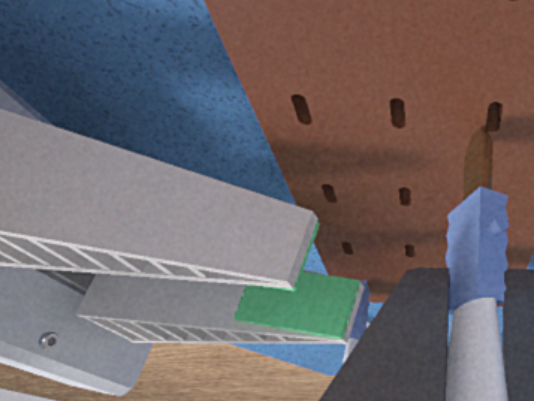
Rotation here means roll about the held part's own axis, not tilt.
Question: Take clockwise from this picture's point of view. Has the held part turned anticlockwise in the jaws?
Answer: No
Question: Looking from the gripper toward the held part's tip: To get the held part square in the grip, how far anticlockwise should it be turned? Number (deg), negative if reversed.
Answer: 31
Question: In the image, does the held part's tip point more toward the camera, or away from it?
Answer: Away
